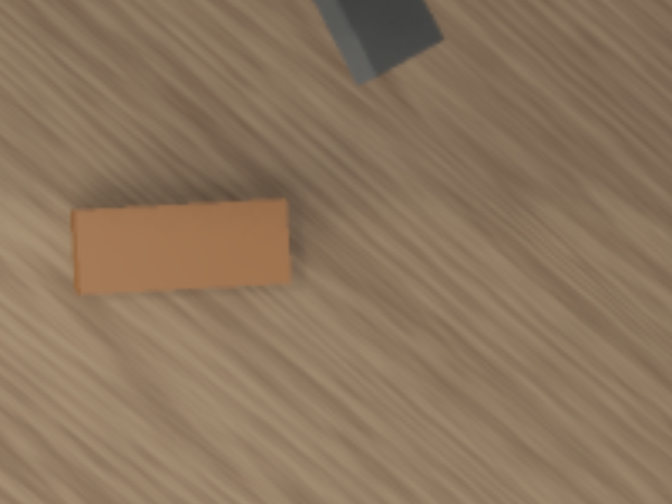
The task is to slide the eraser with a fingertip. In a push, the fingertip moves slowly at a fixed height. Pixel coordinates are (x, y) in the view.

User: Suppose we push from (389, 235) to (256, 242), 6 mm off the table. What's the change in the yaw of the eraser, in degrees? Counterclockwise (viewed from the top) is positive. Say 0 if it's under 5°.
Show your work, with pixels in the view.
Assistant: In the view, it goes mostly left.
The center of mass is at (179, 246).
The push's line passes through the center of mass.
Pushing left, through the center of mass, slides it with almost no turn.
Answer: 0
